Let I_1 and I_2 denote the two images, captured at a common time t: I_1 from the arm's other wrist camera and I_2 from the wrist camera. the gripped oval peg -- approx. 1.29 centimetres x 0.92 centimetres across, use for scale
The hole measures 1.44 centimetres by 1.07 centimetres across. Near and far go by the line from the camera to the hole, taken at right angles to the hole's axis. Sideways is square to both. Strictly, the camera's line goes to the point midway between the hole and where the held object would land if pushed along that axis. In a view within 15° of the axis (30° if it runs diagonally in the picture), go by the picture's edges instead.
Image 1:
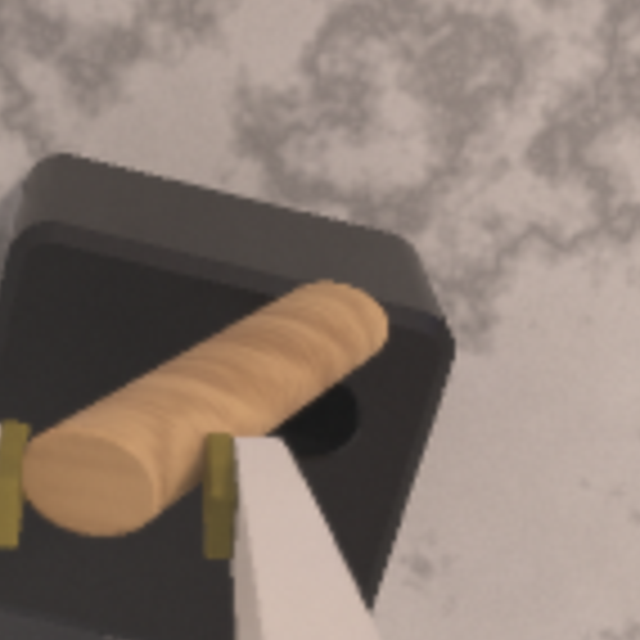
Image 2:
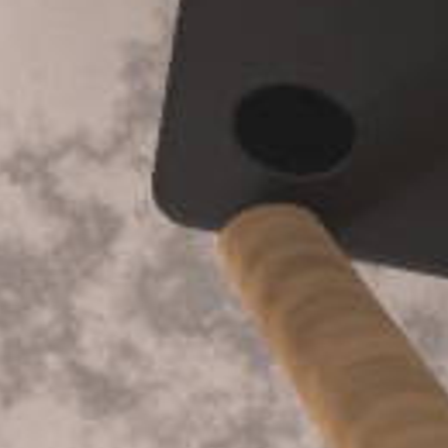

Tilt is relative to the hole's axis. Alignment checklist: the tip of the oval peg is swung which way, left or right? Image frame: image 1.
right
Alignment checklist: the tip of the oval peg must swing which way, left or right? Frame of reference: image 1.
left
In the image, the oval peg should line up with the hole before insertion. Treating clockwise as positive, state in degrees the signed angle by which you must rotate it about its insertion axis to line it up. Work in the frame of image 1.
+11°
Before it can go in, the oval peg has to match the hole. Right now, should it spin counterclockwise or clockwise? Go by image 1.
clockwise
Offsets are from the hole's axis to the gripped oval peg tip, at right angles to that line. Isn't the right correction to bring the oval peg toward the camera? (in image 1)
No
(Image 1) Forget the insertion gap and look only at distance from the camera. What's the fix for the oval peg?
Move it away from the camera.
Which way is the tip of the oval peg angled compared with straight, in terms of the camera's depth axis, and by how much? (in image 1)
Away from the camera, 11°
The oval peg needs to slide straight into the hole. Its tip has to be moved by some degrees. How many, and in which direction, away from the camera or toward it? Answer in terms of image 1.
11 degrees, toward the camera.
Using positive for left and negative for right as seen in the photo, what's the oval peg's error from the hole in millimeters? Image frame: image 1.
-6.1 mm
